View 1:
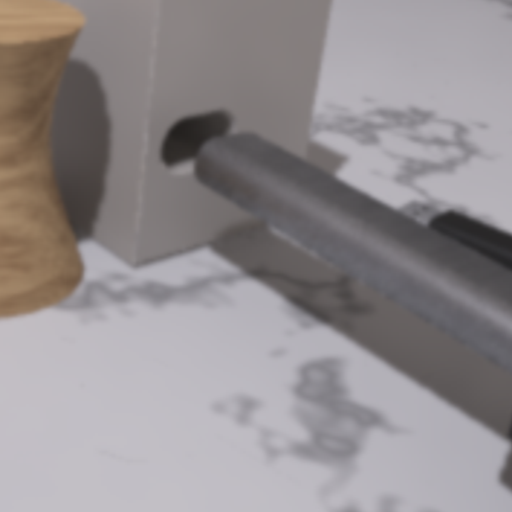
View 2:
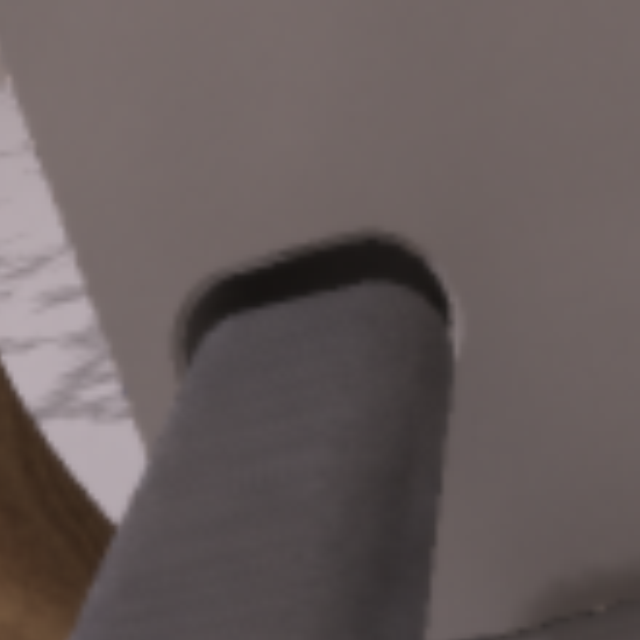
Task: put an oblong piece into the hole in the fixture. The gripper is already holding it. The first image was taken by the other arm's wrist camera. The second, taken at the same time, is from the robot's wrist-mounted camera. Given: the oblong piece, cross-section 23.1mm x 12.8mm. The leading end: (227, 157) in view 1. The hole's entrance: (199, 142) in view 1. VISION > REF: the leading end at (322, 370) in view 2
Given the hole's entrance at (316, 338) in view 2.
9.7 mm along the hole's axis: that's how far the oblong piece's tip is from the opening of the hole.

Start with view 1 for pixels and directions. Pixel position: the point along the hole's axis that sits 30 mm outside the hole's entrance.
(281, 184)

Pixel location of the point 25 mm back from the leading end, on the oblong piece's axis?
(297, 198)

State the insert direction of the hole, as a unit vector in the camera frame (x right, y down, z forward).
[-0.63, -0.40, 0.67]

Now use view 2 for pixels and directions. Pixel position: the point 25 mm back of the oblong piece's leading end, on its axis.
(298, 458)

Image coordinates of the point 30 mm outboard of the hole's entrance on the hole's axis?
(281, 425)

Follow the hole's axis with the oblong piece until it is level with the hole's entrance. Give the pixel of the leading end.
(332, 344)

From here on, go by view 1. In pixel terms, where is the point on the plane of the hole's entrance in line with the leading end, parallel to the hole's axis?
(202, 144)

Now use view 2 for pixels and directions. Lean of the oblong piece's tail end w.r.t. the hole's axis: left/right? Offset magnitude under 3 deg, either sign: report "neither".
neither

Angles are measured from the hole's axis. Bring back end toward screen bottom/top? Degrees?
Toward screen top, 2°

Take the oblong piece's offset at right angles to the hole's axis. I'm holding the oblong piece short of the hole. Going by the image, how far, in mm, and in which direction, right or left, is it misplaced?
1.4 mm, right

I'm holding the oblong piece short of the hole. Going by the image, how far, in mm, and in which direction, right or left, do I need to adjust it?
1.4 mm, left

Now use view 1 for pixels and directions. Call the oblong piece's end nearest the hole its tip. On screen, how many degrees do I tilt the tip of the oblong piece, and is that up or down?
2°, down

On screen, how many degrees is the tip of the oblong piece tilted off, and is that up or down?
2°, up
